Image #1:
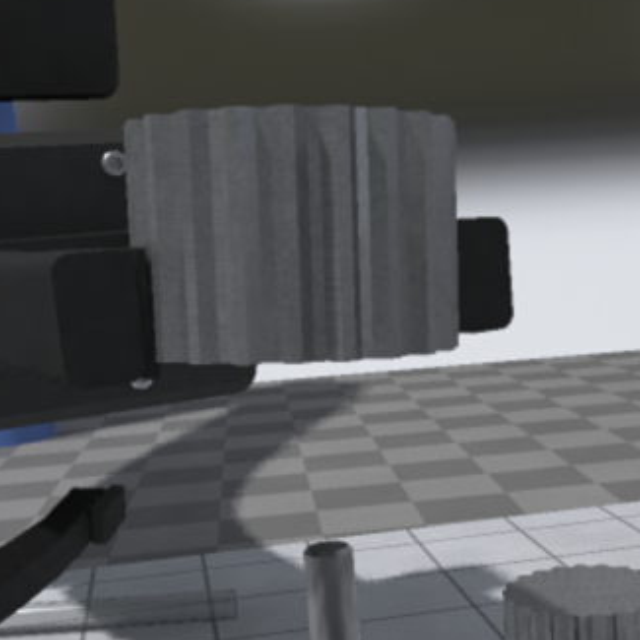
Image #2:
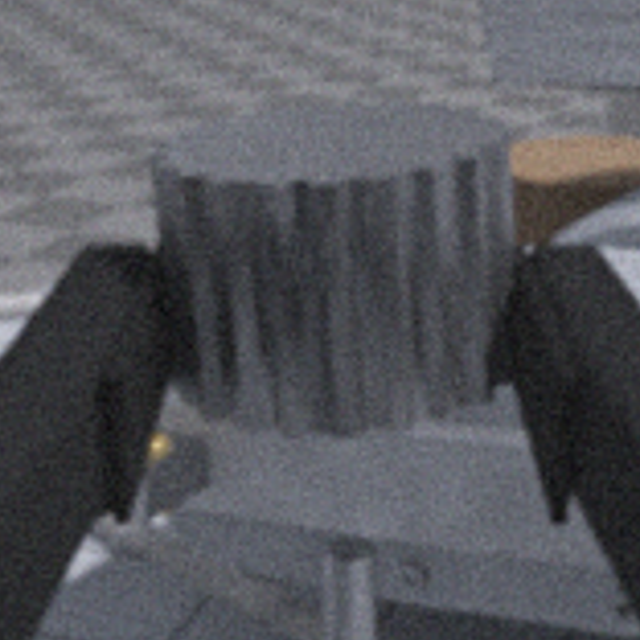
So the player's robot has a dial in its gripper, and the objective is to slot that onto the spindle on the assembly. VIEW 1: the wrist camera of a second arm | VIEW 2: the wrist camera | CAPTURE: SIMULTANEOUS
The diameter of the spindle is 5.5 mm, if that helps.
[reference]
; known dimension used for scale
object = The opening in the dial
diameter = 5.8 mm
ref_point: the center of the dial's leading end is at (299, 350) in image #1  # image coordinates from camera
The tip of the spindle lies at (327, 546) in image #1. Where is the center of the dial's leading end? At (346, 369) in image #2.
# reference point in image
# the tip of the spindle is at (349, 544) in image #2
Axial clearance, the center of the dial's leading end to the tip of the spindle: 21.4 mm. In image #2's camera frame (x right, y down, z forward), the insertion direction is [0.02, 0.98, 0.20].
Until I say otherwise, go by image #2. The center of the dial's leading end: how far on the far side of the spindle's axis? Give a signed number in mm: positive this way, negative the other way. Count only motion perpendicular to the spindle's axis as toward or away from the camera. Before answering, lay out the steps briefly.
Image #2: leading end at (346, 369), spindle at (349, 544)
Image #1: leading end at (299, 350), spindle at (327, 546)
Let g be the gap along the axis, d the offset away from image #2's camera, and s the offset to the right in image #2
s ≈ 0.0 mm
In image #2 it looks 17.6 mm out along the axis: 0.89 g + 0.46 d = 17.6
In image #1 it looks 21.4 mm out along the axis: 0.96 g - 0.24 d - 0.11 s = 21.4
Solving: g = 21.5 mm, d = -3.3 mm
Final answer: -3.3

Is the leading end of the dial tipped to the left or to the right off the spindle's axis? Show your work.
Leading end at (346, 369)
20 mm back along its center line: (332, 176)
If it were straight, that would be at (343, 175)
The difference has a component of 11.2 px to the left
At about 10.37 px/mm, that's 11.2 / 10.37 = 1.1 mm
Its tail end leans asin(1.1 / 20) = 3° that way, so its leading end points to the right
Final answer: Right

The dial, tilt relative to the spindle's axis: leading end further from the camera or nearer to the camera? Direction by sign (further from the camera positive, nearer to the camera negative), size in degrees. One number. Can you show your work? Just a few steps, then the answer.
If it were straight, the dial would be seen about 69° from end-on
It's seen about 69° from end-on
Its tail end leans 69 - 69 = 0°
Final answer: 0
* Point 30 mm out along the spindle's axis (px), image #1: (305, 270)
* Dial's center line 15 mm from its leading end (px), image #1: (294, 209)
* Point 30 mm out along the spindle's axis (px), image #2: (345, 278)
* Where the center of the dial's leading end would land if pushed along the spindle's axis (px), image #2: (349, 558)
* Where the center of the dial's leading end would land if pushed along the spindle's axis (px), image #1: (315, 540)
